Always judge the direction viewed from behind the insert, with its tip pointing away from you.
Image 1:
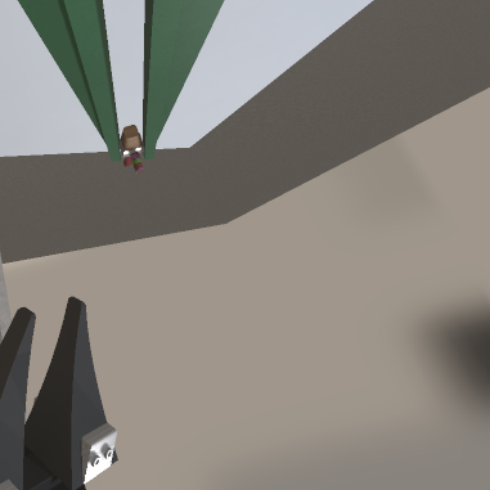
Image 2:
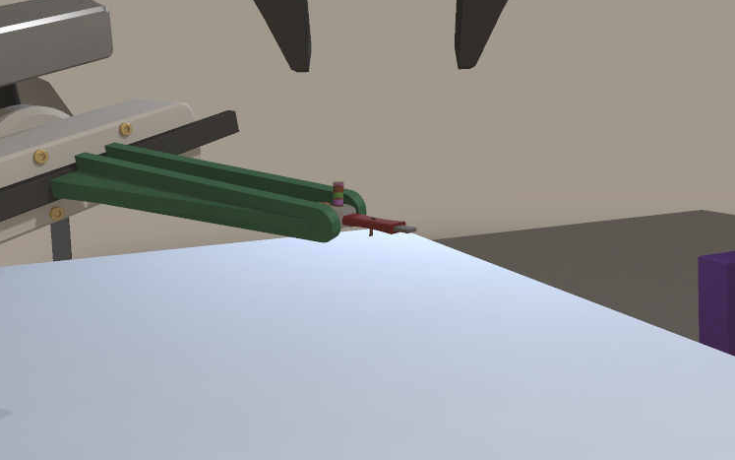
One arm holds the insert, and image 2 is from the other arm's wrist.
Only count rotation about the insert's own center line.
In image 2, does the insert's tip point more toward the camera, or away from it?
Toward
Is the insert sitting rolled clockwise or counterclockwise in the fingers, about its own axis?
Counterclockwise
